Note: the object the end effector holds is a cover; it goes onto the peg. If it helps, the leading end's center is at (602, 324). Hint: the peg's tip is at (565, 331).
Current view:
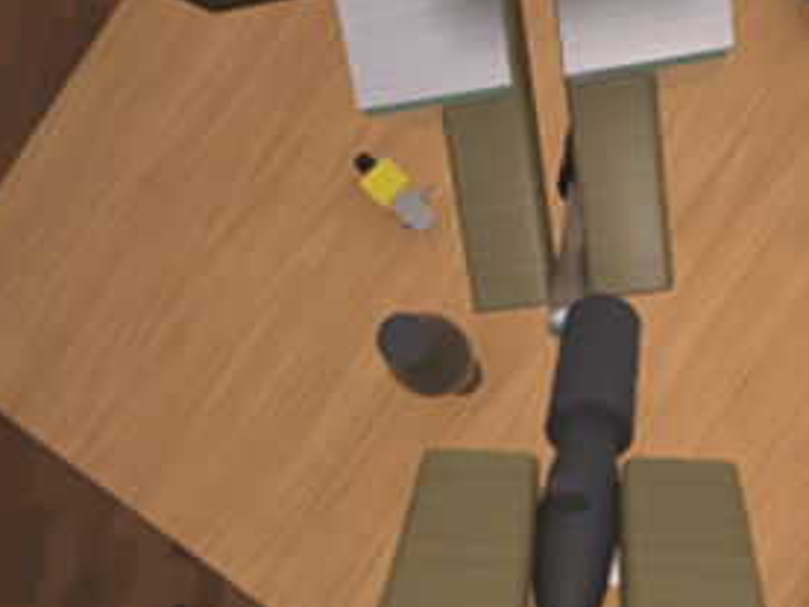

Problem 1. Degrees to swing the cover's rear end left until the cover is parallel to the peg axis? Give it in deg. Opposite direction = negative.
-2
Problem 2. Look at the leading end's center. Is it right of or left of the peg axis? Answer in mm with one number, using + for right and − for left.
+5.5
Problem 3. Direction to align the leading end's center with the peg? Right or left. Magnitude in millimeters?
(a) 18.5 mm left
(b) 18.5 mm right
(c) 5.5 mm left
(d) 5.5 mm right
c
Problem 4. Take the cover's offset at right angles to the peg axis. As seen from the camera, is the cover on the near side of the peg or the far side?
near
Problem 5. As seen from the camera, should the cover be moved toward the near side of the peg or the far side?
far
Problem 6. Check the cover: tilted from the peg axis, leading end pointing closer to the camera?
Yes
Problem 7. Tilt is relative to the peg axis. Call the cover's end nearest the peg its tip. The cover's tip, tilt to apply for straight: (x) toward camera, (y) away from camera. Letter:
y
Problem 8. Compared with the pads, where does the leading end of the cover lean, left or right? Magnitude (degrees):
4° right
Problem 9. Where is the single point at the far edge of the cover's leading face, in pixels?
(599, 354)
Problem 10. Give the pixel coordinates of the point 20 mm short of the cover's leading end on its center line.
(590, 420)
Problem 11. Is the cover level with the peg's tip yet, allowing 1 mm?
Yes
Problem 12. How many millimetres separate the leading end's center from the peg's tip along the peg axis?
0.6 mm
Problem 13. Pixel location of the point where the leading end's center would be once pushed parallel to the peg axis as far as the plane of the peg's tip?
(602, 322)
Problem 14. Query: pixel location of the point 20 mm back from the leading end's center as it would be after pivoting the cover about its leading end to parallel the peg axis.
(597, 411)
